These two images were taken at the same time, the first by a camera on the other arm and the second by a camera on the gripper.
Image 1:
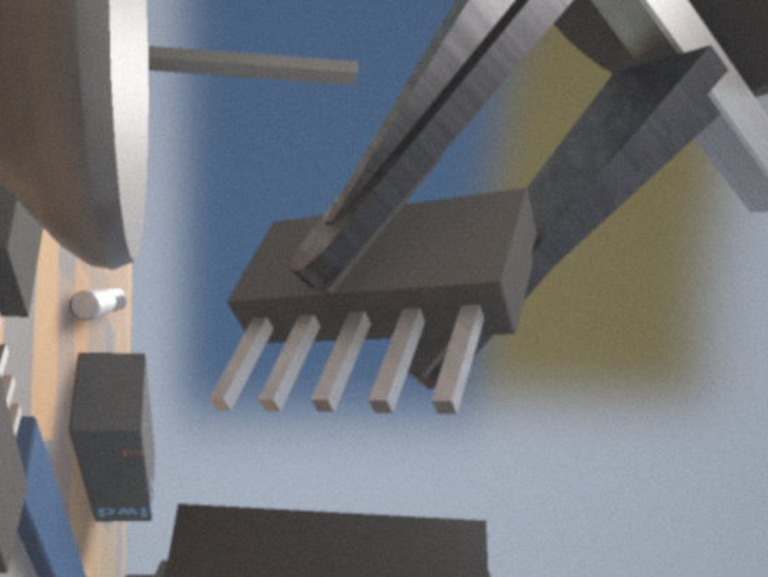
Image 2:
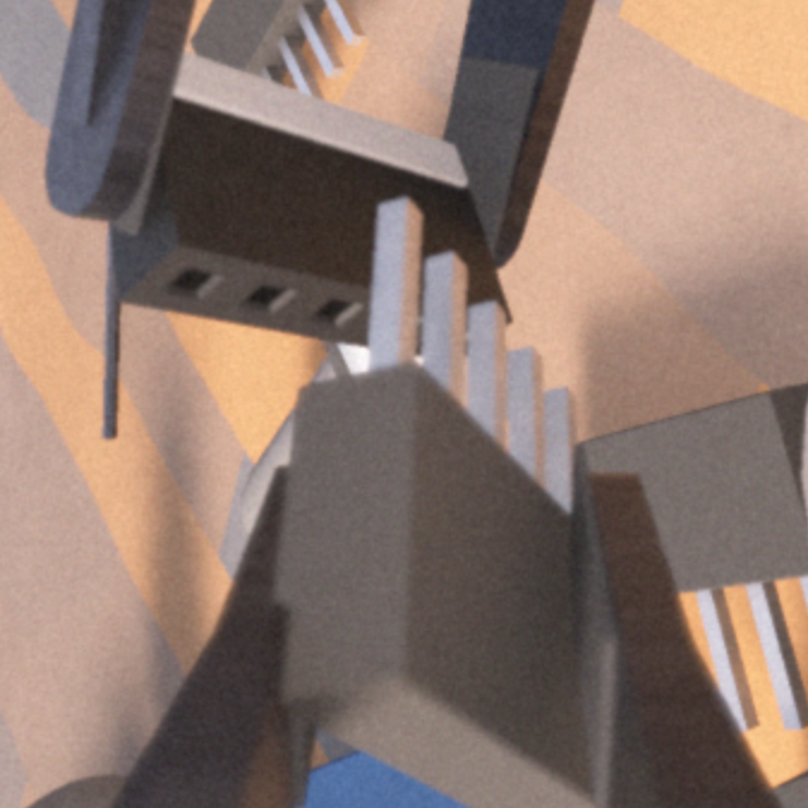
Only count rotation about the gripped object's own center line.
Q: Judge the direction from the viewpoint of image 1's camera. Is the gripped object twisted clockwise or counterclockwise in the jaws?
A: clockwise
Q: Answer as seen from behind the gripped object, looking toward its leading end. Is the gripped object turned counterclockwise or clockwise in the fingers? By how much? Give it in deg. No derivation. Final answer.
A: counterclockwise, 26.1 degrees
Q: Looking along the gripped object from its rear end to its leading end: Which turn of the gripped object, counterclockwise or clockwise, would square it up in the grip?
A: clockwise
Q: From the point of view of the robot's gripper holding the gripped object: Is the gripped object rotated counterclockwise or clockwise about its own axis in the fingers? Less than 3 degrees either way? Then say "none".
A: counterclockwise
